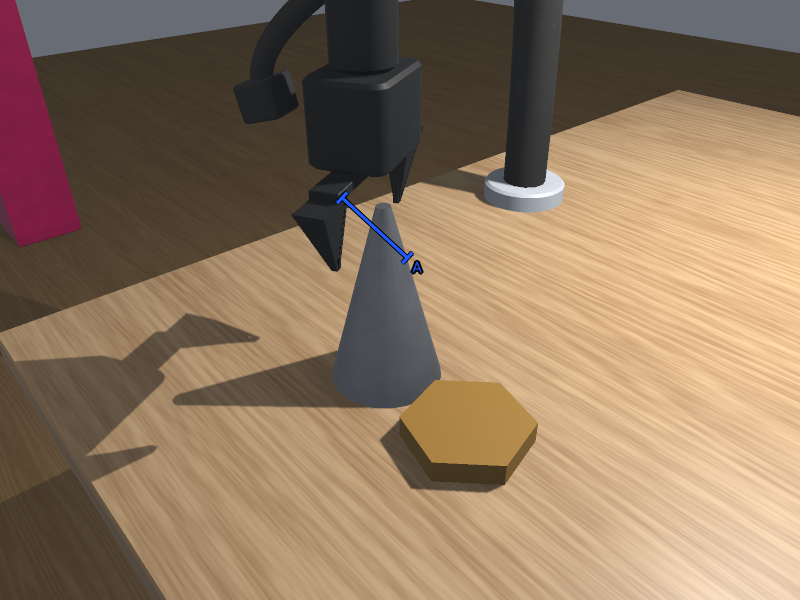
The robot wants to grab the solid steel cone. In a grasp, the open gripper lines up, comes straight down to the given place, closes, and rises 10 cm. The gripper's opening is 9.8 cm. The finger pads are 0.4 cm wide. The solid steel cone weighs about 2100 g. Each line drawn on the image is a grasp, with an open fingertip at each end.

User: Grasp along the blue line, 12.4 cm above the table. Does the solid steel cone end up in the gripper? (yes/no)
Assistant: no
